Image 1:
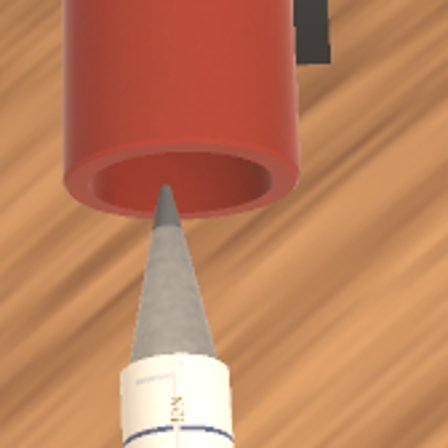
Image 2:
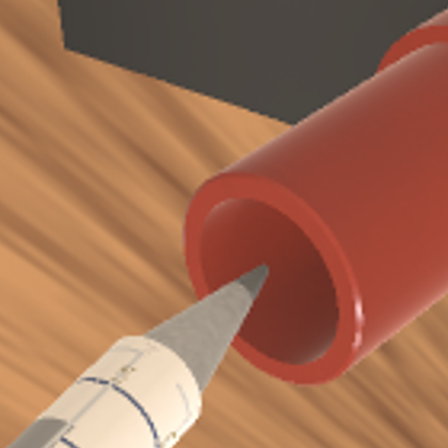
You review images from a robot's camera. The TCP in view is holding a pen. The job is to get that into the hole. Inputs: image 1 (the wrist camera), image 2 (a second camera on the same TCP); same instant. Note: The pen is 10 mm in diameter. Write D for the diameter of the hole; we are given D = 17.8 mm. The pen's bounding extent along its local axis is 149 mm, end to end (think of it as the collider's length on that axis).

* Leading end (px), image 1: (165, 187)
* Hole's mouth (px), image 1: (181, 184)
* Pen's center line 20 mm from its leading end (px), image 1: (174, 376)
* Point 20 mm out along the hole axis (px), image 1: (186, 383)
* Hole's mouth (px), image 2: (267, 282)
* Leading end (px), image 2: (264, 268)
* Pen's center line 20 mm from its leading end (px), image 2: (153, 383)
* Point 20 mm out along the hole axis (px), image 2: (127, 377)
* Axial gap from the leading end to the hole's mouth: 0.2 mm
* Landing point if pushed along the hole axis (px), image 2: (266, 267)
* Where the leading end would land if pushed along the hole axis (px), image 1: (165, 185)
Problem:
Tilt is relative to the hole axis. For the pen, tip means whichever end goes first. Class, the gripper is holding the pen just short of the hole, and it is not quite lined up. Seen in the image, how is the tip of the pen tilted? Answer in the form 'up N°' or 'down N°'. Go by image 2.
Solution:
up 8°
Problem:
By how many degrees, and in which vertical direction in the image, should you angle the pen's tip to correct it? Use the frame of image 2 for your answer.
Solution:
8° down
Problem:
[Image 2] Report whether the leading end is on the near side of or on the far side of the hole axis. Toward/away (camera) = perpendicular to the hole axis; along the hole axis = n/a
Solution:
Near side
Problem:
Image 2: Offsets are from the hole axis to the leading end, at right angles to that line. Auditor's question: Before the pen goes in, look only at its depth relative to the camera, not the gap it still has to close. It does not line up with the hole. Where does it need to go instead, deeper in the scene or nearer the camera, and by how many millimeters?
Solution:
Deeper in the scene, 1.1 mm
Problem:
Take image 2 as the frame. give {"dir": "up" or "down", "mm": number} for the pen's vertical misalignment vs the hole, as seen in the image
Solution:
{"dir": "up", "mm": 1.2}
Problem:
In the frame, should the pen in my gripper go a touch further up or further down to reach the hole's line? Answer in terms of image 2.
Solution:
down
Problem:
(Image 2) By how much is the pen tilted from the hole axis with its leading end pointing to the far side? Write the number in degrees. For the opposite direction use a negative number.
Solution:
5
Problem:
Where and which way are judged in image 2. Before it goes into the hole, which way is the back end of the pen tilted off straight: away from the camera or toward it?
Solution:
The back end is tilted 5° toward the camera.
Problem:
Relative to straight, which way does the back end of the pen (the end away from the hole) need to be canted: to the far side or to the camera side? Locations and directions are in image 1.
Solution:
Far side
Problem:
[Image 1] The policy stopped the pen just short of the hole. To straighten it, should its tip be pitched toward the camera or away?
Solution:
Its tip should be pitched toward the camera.
